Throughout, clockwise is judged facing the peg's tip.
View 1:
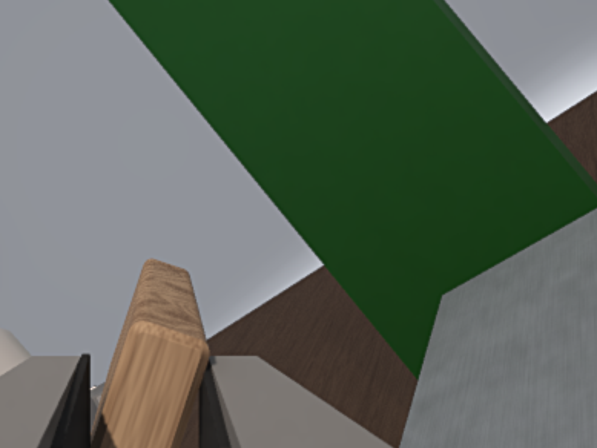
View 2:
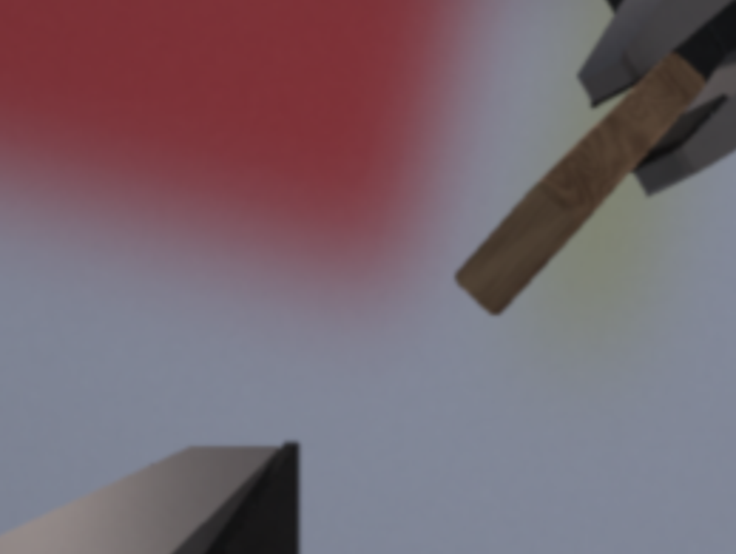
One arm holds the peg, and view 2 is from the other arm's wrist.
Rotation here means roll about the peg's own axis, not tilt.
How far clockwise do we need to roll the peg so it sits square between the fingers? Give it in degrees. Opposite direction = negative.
+18

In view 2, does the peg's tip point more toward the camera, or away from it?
toward

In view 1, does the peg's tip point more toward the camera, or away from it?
away
